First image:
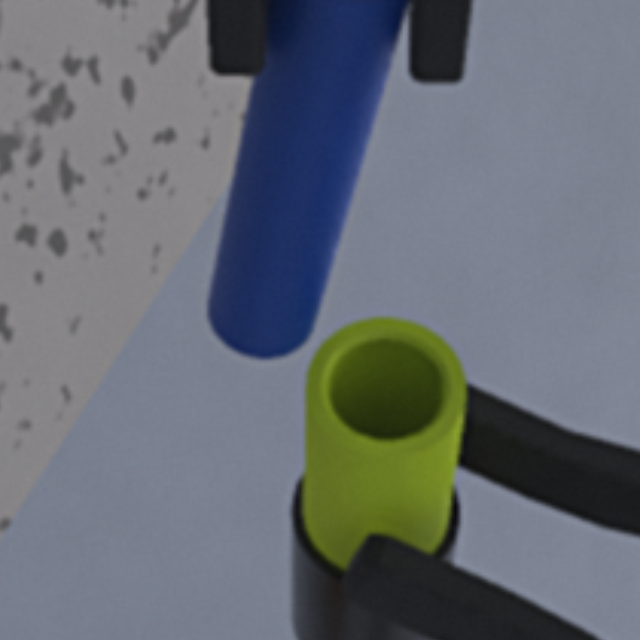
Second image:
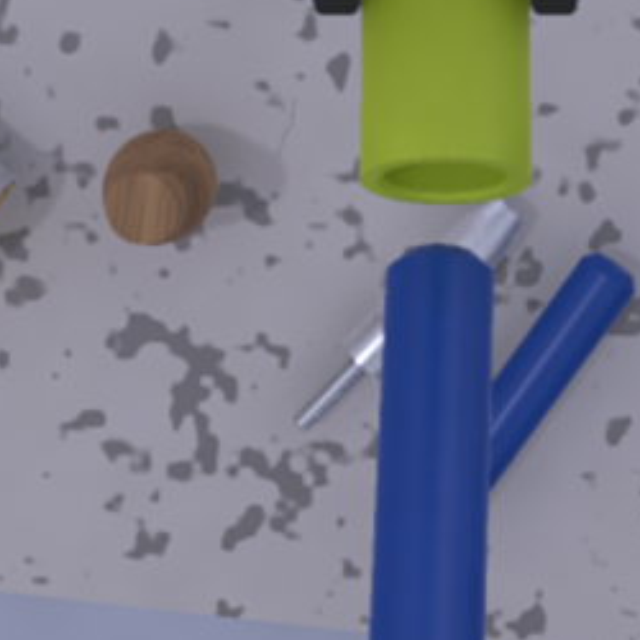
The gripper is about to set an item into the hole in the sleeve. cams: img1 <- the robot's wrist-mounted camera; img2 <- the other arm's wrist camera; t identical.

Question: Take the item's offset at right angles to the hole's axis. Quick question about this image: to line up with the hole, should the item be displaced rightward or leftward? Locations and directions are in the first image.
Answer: It should be displaced rightward.

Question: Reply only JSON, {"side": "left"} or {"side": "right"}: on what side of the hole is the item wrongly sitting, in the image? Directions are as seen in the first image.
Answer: {"side": "left"}

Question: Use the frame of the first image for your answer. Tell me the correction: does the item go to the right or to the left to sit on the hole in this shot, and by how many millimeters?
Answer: To the right, 14 millimeters

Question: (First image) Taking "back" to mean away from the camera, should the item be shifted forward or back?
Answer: forward

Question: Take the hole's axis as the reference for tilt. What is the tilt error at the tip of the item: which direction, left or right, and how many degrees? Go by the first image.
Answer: Left, 8°

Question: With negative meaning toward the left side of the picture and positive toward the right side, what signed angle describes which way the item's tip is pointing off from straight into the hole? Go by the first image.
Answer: -8°

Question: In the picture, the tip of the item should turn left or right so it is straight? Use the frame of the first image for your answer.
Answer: right
